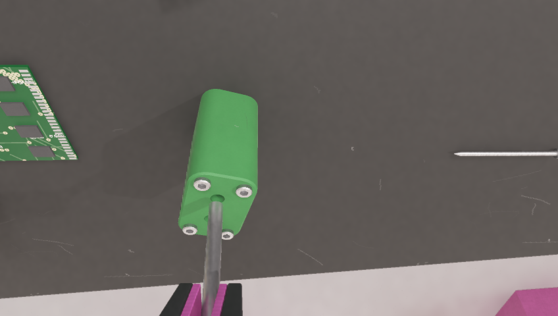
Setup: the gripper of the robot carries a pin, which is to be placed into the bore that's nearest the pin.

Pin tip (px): (216, 205)
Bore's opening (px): (217, 198)
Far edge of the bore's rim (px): (217, 202)
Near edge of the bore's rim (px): (217, 194)
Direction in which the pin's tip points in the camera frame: [-0.06, -0.74, 0.67]
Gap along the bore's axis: 4.0 mm
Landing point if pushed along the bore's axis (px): (216, 197)
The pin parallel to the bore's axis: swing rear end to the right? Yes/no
No
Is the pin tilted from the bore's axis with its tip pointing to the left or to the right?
Left
